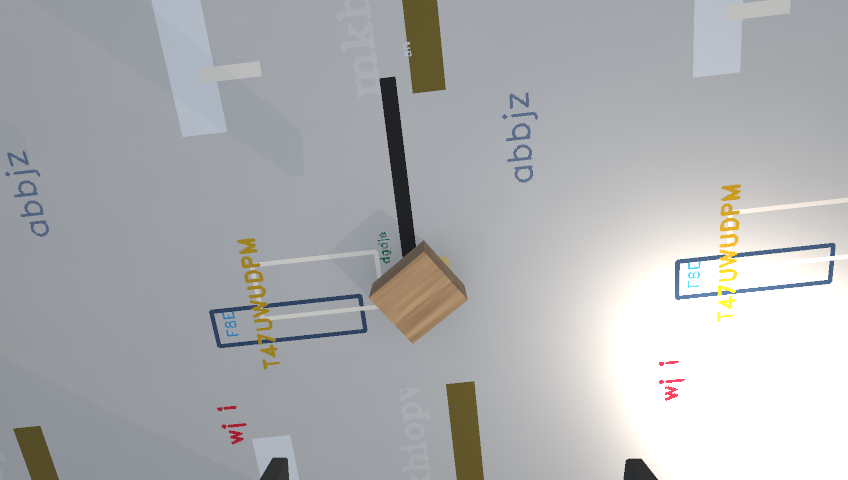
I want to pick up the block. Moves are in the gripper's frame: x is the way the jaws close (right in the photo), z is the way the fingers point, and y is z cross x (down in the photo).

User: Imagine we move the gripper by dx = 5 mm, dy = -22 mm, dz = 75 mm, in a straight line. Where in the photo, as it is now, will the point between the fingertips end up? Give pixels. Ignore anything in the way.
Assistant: (457, 300)

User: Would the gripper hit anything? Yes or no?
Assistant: No

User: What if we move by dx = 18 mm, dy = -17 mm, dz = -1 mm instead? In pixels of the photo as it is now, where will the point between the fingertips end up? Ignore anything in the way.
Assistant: (526, 428)

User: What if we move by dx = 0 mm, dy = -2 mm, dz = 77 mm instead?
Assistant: (444, 344)

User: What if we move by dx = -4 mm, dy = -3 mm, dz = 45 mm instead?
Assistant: (438, 382)
